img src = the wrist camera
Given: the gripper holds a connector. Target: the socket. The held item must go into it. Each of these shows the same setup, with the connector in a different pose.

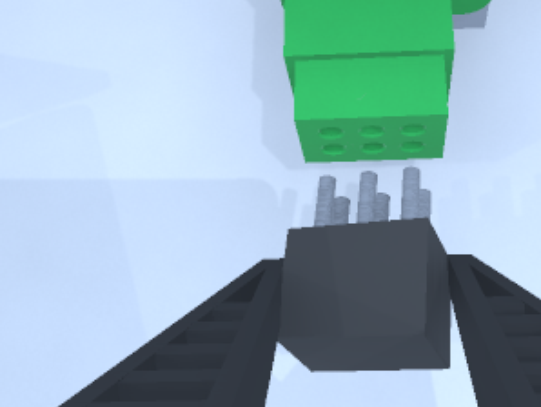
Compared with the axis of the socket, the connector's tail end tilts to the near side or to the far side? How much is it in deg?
near side, 9 degrees
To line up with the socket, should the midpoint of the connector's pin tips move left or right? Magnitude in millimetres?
left, 0.3 mm
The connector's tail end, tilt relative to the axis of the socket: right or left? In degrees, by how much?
left, 5 degrees
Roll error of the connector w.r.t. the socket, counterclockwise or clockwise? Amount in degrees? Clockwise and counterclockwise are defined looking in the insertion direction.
counterclockwise, 16 degrees
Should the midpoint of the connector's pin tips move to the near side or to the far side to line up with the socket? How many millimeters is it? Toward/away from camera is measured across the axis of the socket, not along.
far side, 6.5 mm
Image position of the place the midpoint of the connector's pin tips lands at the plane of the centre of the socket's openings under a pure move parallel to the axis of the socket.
(373, 126)

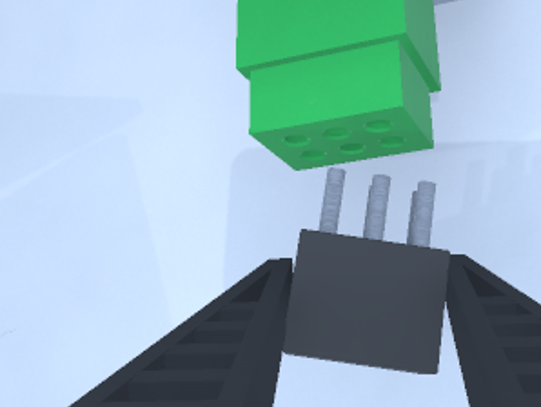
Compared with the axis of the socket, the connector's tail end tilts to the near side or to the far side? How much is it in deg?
far side, 6 degrees
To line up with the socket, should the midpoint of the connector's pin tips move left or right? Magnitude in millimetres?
left, 6.2 mm
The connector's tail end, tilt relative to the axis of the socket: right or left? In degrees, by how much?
left, 10 degrees
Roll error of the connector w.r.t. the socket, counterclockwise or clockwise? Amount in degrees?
clockwise, 23 degrees
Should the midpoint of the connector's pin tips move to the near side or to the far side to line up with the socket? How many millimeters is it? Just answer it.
far side, 1.7 mm
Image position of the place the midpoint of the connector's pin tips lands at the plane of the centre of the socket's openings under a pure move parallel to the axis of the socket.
(377, 136)

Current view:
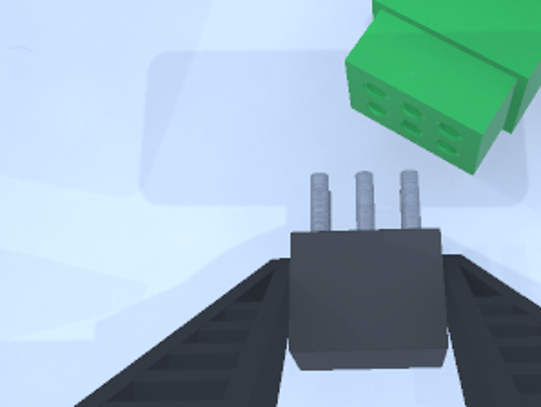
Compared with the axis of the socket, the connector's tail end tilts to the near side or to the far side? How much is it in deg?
near side, 12 degrees
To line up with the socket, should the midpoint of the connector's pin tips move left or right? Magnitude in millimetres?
right, 0.7 mm
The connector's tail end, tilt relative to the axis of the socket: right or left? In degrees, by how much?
right, 32 degrees
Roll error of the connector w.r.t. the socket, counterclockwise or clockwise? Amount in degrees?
0 degrees
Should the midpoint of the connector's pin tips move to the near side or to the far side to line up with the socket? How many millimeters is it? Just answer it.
far side, 2.7 mm
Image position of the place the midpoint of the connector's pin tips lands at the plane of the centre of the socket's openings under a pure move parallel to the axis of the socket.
(410, 113)

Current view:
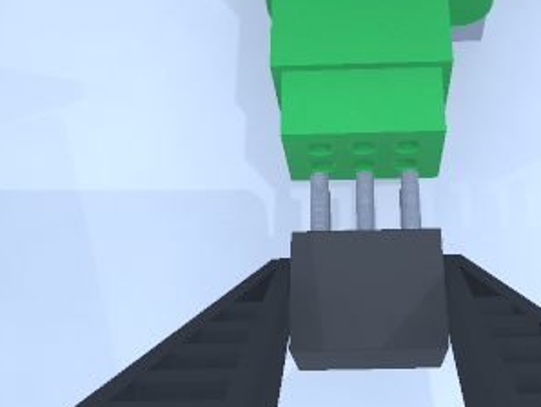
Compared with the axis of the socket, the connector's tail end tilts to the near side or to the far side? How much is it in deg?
0 degrees
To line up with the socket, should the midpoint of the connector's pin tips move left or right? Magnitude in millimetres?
0.0 mm
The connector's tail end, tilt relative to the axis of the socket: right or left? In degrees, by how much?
0 degrees
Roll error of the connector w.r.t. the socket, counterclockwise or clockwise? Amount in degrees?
0 degrees
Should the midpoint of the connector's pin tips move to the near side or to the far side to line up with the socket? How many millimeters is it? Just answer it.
0.0 mm
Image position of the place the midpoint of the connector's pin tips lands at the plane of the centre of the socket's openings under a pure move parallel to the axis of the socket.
(363, 157)

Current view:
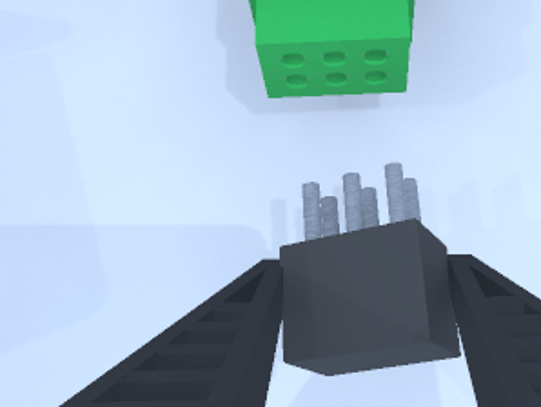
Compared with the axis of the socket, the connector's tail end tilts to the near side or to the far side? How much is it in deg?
0 degrees
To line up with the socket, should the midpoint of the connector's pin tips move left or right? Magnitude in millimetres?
left, 3.8 mm
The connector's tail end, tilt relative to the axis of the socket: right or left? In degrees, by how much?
right, 2 degrees
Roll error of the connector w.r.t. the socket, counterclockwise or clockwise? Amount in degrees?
counterclockwise, 22 degrees
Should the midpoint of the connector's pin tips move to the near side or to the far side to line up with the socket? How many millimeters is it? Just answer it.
far side, 0.6 mm
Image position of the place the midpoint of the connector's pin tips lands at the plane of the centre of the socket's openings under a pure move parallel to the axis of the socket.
(354, 67)

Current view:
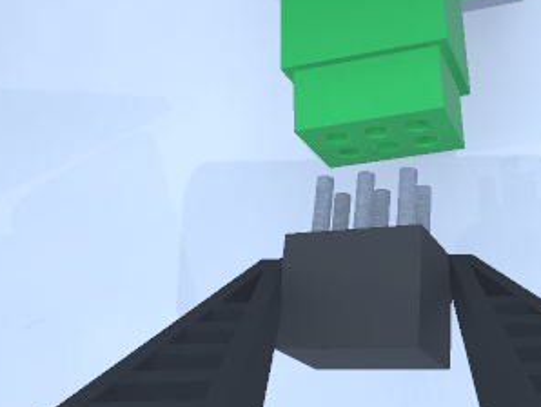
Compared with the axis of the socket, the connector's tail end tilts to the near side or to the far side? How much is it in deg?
near side, 4 degrees
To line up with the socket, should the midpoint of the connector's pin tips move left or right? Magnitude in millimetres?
right, 1.9 mm
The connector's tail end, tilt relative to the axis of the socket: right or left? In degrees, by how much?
left, 6 degrees
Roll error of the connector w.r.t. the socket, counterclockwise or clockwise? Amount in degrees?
counterclockwise, 5 degrees
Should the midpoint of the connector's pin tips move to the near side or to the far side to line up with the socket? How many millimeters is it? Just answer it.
far side, 6.5 mm
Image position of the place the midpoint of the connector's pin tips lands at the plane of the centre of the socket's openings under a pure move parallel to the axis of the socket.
(371, 127)

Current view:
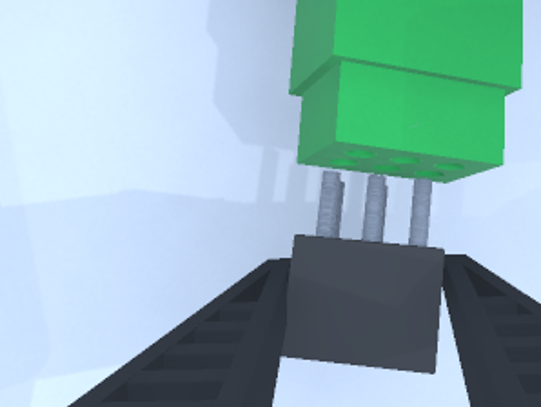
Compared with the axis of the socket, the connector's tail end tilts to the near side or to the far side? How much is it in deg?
near side, 1 degree
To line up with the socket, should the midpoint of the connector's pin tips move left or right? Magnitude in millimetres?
right, 3.0 mm
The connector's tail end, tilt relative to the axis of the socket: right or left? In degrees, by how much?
left, 2 degrees
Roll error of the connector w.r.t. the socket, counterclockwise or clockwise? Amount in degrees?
counterclockwise, 25 degrees
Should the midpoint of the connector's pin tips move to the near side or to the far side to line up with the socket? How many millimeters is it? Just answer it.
near side, 8.9 mm
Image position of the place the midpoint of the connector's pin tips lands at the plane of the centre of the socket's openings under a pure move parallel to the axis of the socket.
(378, 173)

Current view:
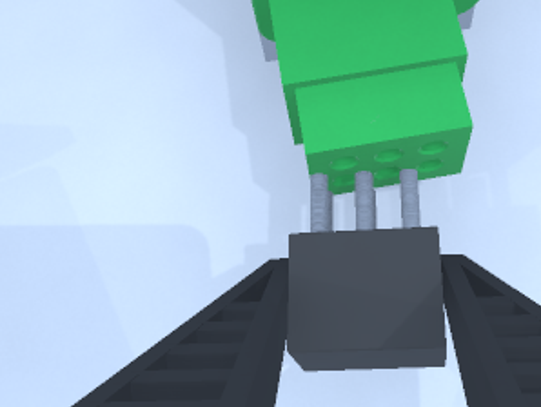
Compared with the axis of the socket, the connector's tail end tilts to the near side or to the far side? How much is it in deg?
near side, 1 degree
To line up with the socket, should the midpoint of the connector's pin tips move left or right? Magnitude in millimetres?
right, 4.8 mm
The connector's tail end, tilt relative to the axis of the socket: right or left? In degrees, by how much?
left, 9 degrees
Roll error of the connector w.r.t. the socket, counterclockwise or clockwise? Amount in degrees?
counterclockwise, 4 degrees
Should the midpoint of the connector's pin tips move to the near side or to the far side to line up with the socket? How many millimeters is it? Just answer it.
near side, 2.3 mm
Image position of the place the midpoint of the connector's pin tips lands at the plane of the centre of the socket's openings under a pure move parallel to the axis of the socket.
(363, 174)
